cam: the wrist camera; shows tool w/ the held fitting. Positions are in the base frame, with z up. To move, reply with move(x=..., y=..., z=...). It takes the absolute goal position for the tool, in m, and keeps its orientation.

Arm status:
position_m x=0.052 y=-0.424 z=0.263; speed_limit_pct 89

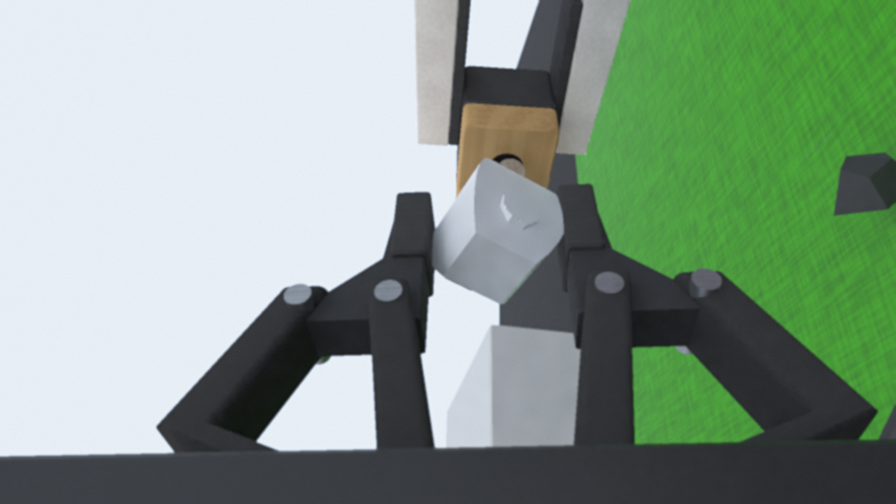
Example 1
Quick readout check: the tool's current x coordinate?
0.052 m
